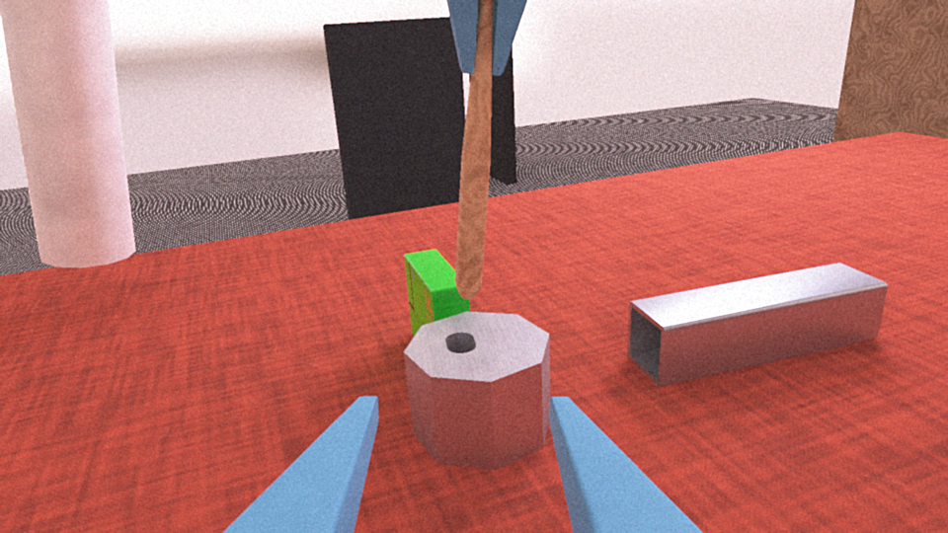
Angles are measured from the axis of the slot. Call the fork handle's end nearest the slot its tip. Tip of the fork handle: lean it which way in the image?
Right
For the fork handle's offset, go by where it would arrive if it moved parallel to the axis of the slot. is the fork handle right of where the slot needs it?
yes
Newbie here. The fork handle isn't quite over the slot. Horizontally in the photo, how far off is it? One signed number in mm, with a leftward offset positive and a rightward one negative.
-3.7 mm
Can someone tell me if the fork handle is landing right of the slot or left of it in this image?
It's landing right of it.
